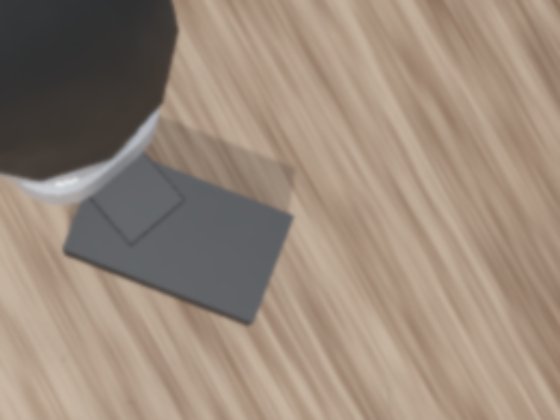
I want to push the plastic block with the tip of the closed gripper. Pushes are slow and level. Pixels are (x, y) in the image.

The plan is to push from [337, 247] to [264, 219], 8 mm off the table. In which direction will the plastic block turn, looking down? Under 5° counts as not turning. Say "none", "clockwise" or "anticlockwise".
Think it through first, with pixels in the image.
In the image, it goes mostly left.
The center of mass is at [177, 236].
The push's line passes above the center of mass.
Pushing left, above the center of mass, turns it counterclockwise.
Answer: anticlockwise
